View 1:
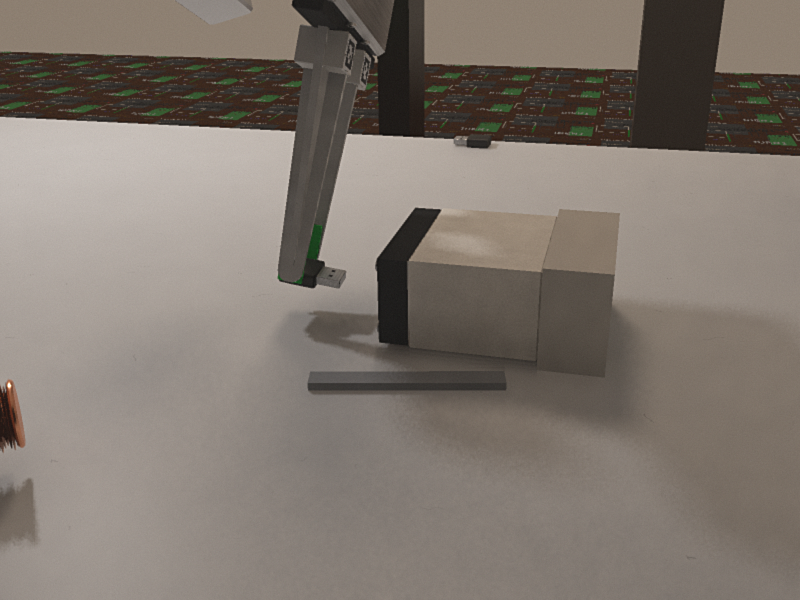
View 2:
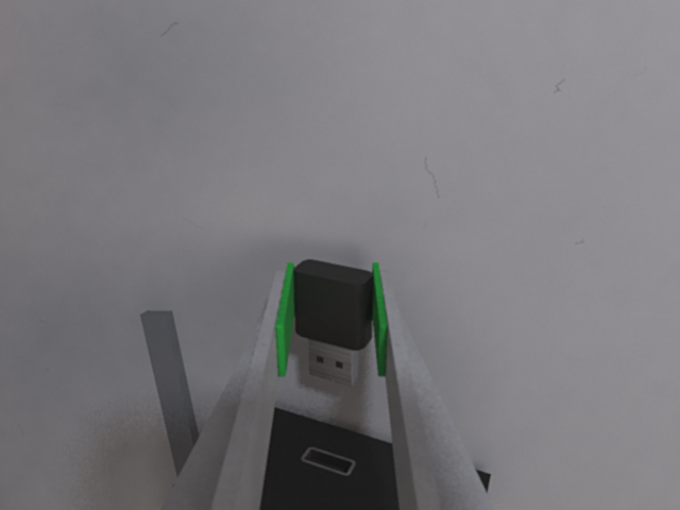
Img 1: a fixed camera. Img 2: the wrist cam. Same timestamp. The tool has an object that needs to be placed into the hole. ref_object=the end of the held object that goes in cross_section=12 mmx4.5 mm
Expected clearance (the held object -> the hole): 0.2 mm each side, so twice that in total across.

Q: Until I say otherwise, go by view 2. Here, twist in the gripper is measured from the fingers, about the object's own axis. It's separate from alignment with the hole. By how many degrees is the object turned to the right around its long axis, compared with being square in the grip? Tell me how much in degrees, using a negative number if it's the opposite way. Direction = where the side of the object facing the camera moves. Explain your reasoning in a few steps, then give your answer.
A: Across its tip, its midline runs from (312, 369) to (355, 382)
Square in the fingers, that would run from (309, 375) to (357, 375)
So it's rolled about 25° to the left
=> -25
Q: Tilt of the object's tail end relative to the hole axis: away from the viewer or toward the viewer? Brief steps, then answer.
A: If it were straight, the object would be seen about 59° from end-on
It's seen about 53° from end-on
Its tail end leans 59 - 53 = 6° toward the viewer, so its tip points away from the viewer
=> toward
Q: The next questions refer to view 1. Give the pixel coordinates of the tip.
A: (342, 279)
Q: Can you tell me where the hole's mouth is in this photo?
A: (395, 285)
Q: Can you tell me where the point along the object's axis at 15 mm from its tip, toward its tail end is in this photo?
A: (313, 273)
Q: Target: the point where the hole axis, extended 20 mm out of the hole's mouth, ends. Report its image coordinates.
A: (356, 281)
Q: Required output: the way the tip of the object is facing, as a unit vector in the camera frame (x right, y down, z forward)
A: [0.97, 0.20, -0.14]
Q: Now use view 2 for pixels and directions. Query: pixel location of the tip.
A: (333, 375)
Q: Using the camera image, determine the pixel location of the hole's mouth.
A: (328, 461)
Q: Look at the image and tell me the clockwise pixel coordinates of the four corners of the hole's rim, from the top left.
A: (311, 448), (353, 462), (346, 473), (303, 459)
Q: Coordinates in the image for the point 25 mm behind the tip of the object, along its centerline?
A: (333, 289)
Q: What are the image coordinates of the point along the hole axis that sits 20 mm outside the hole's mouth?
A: (334, 397)
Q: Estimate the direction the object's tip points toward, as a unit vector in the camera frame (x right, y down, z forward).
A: [0.00, 0.91, 0.42]
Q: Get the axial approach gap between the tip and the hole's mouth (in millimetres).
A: 26.6 mm
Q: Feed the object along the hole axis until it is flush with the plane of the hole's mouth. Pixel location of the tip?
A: (325, 462)
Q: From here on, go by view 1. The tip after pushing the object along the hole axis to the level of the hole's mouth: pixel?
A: (395, 284)
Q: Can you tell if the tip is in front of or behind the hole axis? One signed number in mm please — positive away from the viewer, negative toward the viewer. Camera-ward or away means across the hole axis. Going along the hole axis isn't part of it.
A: -0.8
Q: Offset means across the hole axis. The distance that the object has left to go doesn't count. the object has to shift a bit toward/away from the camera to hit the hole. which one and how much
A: away, 0.8 mm
